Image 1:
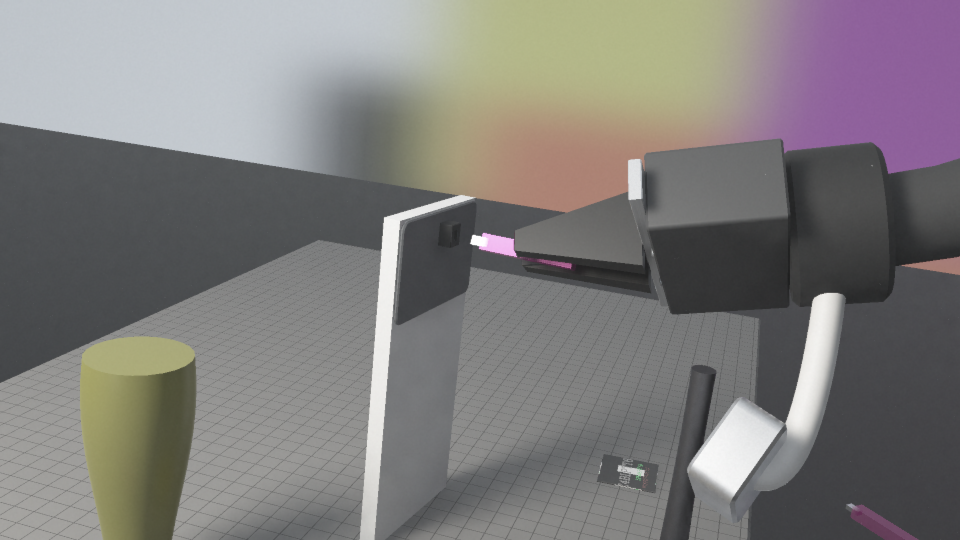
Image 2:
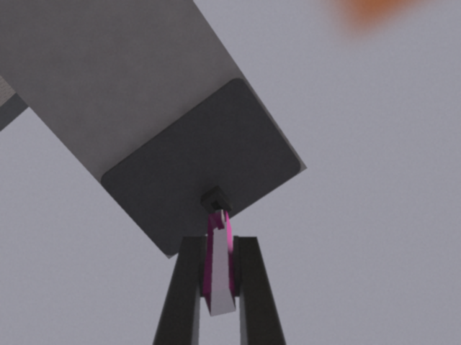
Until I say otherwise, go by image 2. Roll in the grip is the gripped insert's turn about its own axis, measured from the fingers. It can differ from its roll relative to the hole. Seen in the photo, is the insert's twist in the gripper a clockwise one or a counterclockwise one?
It's a counterclockwise twist.
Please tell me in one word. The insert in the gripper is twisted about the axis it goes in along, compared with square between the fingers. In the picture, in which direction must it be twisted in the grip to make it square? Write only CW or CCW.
CW
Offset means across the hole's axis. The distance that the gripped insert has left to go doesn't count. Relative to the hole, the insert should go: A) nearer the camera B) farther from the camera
B
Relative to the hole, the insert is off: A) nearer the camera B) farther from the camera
A
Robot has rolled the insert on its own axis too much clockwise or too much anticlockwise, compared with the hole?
clockwise
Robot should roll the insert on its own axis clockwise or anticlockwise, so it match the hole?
anticlockwise
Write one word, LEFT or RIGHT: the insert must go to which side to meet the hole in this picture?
LEFT
